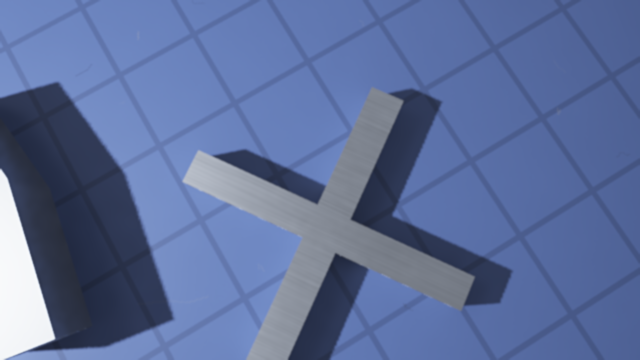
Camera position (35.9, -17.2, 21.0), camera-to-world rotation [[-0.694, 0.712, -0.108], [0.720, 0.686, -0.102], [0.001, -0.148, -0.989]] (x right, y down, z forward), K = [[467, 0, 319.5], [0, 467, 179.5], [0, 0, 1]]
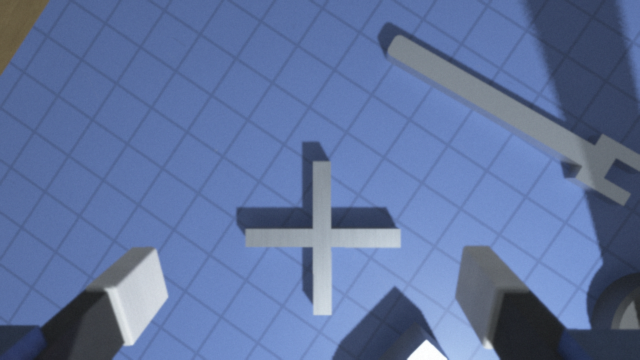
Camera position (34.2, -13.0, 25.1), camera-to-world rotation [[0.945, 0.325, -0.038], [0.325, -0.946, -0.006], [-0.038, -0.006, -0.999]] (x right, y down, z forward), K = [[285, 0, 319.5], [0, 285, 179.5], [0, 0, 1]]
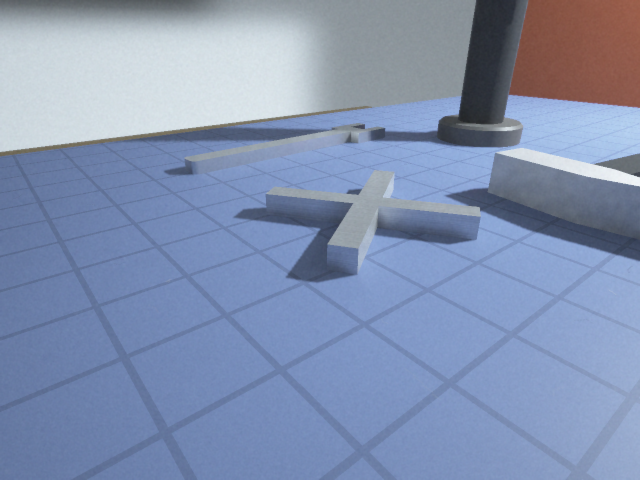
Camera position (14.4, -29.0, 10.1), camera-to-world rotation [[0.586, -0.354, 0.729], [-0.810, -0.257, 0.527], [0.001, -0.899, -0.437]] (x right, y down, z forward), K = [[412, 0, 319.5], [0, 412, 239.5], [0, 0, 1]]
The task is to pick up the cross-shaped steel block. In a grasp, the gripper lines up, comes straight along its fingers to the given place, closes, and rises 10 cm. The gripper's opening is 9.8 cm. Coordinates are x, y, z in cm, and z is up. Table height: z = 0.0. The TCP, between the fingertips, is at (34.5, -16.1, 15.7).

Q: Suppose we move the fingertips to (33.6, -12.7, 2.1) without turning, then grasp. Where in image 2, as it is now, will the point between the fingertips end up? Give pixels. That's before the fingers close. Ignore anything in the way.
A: (324, 176)

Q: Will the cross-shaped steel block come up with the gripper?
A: No.

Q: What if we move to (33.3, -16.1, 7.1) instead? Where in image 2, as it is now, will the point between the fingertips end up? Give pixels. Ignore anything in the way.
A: (301, 223)

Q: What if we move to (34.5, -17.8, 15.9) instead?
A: (289, 324)

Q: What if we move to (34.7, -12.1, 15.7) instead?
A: (352, 161)

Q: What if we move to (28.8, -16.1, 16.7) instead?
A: (128, 220)
